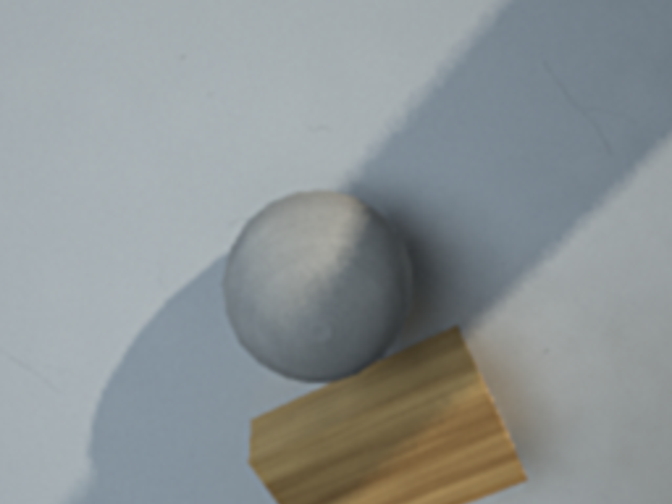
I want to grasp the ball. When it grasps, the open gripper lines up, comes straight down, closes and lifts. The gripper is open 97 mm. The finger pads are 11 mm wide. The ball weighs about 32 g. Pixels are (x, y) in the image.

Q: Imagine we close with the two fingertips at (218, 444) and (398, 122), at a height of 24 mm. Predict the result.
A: It's held firmly, and lifts cleanly.
